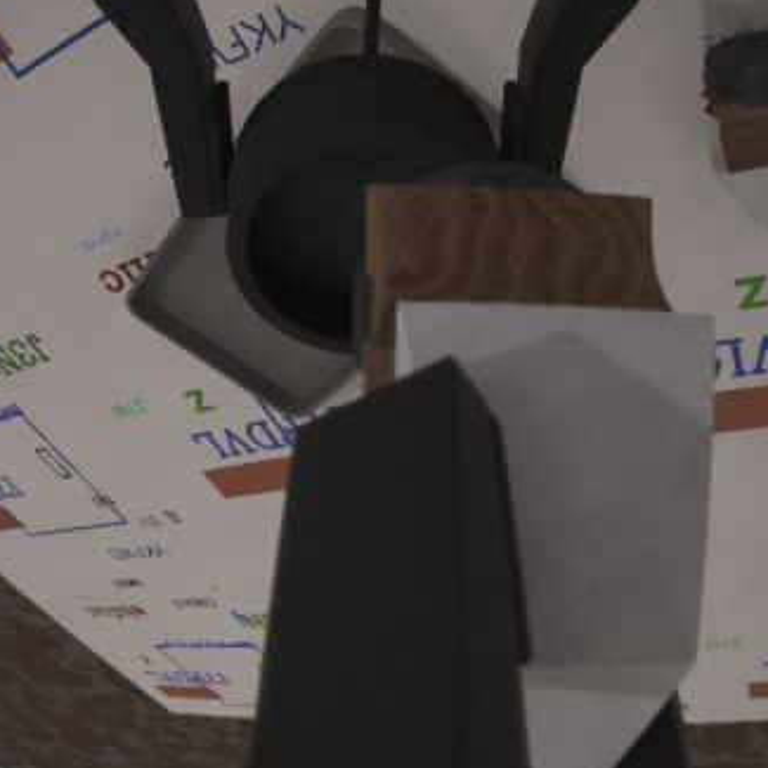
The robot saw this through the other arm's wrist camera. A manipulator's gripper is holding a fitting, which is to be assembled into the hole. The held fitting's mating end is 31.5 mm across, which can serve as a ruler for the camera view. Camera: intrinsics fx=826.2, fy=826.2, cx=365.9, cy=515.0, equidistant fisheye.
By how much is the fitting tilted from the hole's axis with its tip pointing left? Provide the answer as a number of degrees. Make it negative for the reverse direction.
0
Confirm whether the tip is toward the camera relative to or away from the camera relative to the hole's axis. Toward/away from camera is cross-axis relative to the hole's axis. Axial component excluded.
Toward
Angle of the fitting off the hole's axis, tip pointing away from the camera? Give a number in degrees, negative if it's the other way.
-1
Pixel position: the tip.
(487, 269)
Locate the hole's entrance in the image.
(366, 252)
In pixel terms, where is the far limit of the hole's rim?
(379, 342)
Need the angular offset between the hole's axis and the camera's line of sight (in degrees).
34 degrees
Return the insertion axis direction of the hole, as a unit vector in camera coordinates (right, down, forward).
[0.00, -0.79, 0.61]
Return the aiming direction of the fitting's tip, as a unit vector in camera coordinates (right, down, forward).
[0.00, -0.81, 0.59]
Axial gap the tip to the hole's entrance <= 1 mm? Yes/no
No
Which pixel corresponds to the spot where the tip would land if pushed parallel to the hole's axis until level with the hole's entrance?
(475, 211)
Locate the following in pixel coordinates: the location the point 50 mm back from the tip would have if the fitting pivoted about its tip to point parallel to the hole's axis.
(546, 648)
